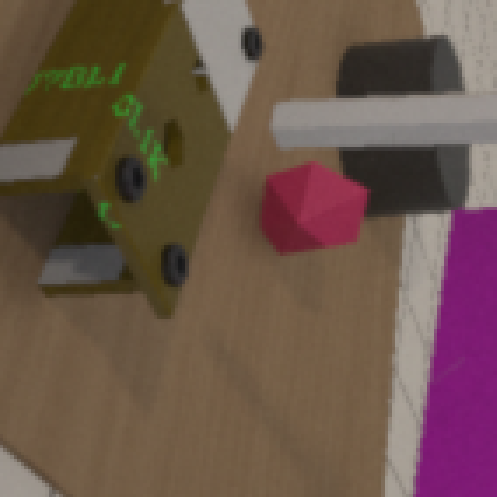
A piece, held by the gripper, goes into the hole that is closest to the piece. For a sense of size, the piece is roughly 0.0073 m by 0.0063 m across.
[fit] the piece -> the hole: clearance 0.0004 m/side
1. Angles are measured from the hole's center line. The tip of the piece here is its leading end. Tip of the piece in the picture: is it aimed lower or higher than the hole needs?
higher
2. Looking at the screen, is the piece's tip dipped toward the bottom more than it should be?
No
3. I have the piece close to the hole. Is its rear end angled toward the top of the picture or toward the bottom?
Bottom
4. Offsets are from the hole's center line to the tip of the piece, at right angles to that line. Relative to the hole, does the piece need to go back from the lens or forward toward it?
Back from the lens, 2 mm.
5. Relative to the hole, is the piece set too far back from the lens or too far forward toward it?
Too far forward toward the lens, 2 mm.
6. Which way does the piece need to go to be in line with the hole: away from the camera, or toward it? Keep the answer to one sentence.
It needs to go away from the camera.
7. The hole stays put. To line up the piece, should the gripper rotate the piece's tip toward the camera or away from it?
Rotate the tip 14° toward the camera.
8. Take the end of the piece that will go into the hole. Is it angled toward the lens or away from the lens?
Away from the lens
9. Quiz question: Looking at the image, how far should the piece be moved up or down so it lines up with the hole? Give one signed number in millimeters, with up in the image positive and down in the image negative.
-1 mm
